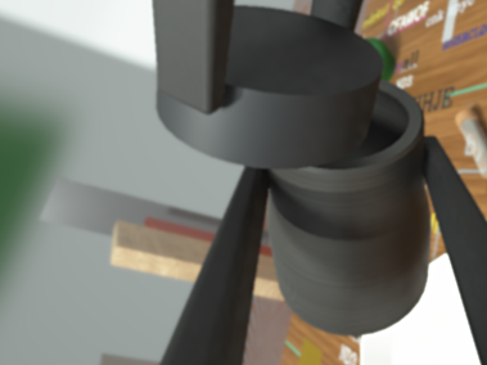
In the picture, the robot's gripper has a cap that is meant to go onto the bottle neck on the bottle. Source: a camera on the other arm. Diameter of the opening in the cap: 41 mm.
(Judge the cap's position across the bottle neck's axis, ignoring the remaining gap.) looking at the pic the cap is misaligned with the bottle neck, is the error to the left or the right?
to the left
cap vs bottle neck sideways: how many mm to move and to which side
17.1 mm, right
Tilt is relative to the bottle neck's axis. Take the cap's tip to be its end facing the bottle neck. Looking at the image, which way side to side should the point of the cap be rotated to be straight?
Right
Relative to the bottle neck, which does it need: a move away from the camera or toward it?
away
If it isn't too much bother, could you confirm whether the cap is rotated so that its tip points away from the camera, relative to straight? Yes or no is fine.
No
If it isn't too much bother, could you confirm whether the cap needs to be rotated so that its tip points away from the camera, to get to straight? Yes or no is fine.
Yes
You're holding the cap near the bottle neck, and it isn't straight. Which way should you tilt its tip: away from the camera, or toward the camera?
away
